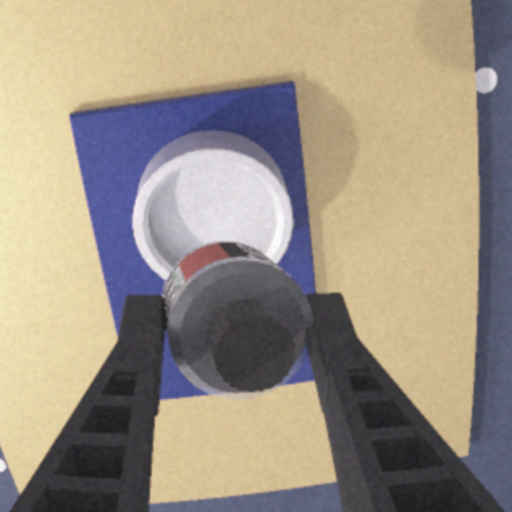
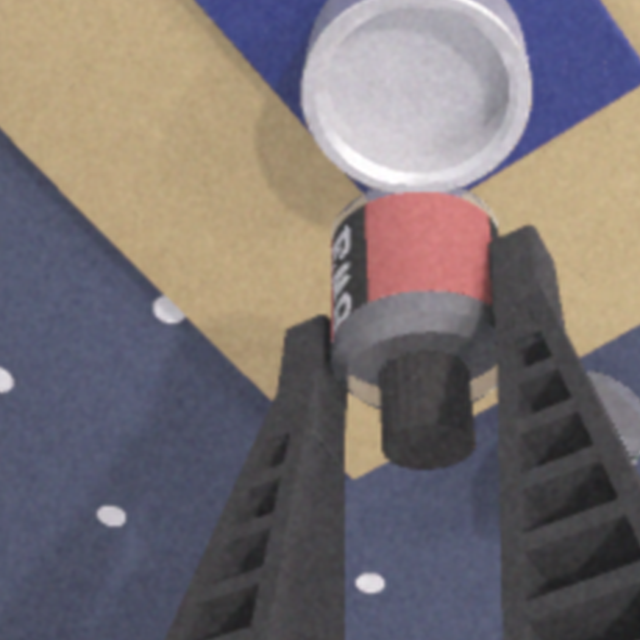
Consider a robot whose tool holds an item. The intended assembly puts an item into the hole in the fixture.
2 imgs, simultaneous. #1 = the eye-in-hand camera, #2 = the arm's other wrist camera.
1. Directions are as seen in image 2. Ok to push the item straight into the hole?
Not yet. Swing the item's back end 3° to the left and 18° nearer to the camera, pivoting on its leading end. Then push it straight in.
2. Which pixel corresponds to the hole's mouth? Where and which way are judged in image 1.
(213, 225)
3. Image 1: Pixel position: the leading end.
(223, 299)
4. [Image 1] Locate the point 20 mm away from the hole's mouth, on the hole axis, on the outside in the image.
(214, 259)
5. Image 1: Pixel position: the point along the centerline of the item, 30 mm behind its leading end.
(245, 338)
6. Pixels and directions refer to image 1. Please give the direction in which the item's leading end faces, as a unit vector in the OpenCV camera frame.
[-0.10, 0.05, 0.99]
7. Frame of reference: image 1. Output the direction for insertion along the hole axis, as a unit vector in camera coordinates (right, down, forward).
[0.00, -0.26, 0.97]
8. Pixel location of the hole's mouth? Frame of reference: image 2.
(416, 97)
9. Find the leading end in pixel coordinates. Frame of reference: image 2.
(414, 226)
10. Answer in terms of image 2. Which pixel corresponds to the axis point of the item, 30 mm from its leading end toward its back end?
(424, 388)
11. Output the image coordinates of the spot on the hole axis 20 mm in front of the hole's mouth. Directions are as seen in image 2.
(416, 148)
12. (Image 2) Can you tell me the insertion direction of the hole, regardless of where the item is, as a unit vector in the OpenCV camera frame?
[0.00, -0.55, 0.84]
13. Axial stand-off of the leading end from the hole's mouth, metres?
0.0418 m
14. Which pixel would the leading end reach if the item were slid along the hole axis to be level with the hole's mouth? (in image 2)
(414, 107)
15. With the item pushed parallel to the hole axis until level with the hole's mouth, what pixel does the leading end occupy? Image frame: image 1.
(218, 219)
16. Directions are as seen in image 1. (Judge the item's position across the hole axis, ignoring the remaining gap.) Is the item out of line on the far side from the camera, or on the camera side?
On the camera side, 1.6 mm.
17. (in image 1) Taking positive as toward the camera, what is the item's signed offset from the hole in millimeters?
+1.6 mm
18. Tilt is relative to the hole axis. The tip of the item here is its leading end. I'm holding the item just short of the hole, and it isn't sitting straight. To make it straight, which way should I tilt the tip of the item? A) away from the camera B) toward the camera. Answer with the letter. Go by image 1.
B
